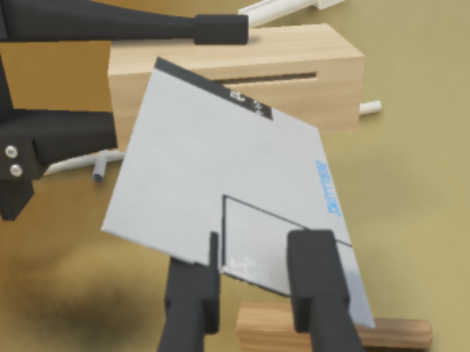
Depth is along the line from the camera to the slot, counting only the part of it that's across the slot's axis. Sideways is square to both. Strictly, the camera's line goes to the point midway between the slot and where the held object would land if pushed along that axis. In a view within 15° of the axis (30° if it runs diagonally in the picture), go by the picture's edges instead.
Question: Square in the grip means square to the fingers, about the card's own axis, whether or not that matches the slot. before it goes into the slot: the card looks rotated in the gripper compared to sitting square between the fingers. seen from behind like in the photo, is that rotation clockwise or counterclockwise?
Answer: clockwise
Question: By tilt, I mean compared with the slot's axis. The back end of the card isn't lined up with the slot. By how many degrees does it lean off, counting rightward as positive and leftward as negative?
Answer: -9°
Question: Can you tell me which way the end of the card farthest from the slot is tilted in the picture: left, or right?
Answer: Left
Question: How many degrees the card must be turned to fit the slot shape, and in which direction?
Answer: 27° counterclockwise
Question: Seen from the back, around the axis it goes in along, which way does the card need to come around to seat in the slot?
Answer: Counterclockwise
